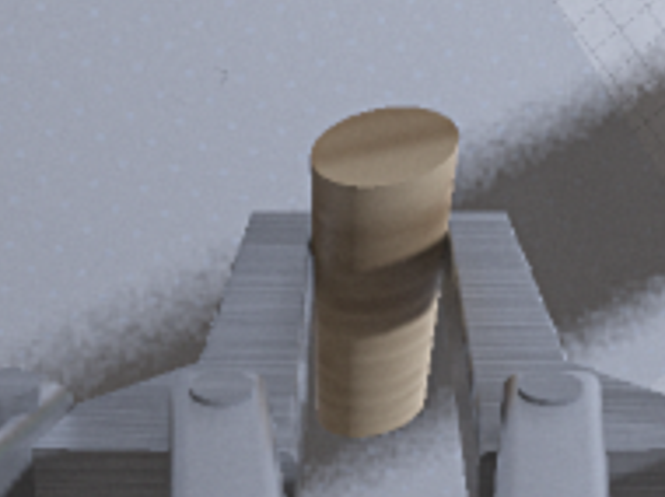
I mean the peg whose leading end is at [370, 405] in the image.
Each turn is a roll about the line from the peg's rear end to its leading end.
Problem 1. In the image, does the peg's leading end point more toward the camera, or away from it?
away

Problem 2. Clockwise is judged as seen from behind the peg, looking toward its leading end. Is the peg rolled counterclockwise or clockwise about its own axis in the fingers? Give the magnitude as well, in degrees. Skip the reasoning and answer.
15 deg counterclockwise

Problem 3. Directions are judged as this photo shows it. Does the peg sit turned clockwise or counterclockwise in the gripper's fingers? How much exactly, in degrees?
15 deg counterclockwise
